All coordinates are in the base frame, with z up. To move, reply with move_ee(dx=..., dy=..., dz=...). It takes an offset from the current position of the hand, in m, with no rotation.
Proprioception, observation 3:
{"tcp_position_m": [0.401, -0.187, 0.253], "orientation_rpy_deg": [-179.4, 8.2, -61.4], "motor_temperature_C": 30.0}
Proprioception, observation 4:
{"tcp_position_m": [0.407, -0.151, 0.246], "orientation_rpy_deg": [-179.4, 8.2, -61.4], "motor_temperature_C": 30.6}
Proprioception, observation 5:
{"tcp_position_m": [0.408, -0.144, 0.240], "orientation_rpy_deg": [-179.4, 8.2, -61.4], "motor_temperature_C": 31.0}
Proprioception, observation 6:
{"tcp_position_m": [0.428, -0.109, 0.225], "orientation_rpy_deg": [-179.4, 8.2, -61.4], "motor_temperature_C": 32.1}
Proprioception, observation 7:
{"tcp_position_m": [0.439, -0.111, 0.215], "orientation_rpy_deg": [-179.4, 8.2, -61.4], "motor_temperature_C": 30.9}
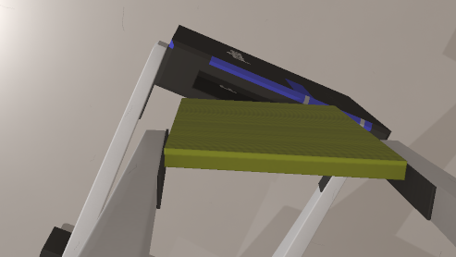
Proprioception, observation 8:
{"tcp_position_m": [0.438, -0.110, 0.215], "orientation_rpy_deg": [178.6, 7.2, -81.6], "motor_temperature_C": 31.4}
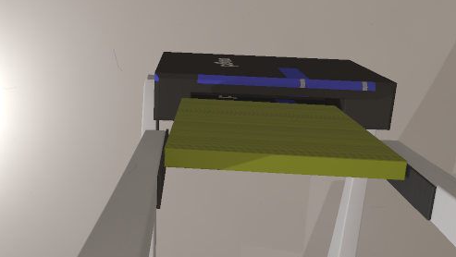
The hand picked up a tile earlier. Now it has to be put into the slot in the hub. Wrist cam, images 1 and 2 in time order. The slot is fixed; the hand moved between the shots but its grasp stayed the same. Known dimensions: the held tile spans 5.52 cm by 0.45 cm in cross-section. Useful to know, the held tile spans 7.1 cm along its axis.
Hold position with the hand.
move_ee(dx=0.000, dy=0.000, dz=0.000)

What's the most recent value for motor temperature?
31.4 C
